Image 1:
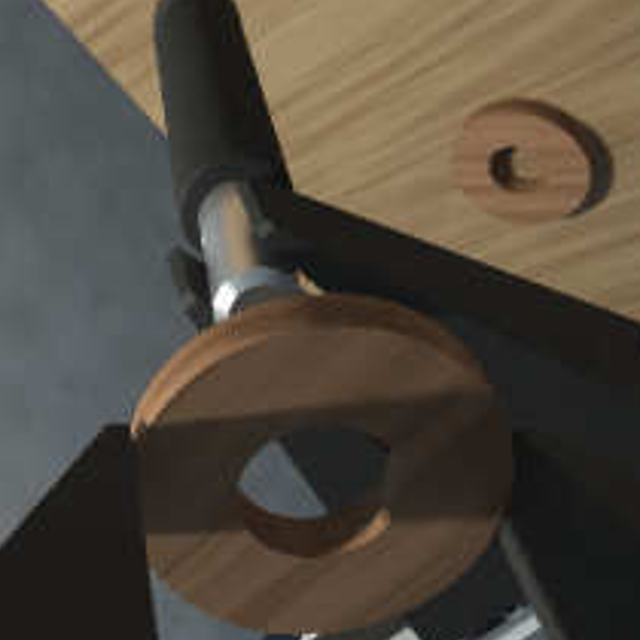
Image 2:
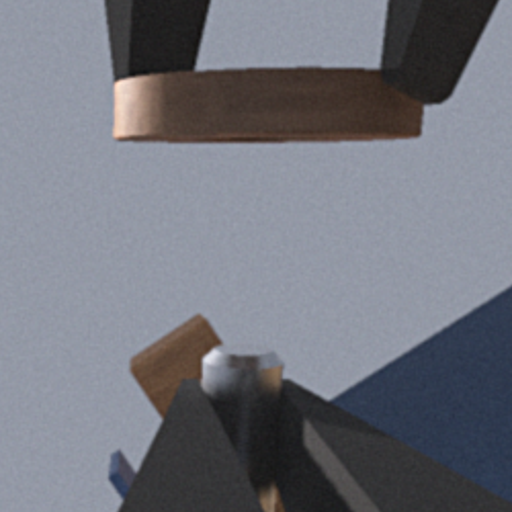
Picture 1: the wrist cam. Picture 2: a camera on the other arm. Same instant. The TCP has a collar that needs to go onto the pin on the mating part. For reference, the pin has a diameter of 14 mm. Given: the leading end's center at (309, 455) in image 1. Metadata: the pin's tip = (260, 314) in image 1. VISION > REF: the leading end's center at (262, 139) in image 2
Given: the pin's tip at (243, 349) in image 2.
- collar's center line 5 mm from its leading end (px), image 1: (315, 477)
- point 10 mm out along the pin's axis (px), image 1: (268, 347)
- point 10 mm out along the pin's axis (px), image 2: (246, 292)
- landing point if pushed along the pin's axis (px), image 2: (251, 352)
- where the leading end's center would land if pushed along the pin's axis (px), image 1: (277, 322)
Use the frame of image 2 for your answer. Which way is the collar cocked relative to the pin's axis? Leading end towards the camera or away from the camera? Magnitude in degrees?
0.0 degrees
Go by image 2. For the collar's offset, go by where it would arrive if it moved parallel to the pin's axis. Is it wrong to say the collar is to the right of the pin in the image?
No
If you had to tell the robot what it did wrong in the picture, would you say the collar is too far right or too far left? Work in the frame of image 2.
I'd say it's too far right.
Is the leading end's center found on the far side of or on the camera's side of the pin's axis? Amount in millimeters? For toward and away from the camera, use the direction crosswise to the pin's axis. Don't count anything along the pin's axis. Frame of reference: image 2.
camera's side, 2.7 mm
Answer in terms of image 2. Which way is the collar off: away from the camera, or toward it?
toward
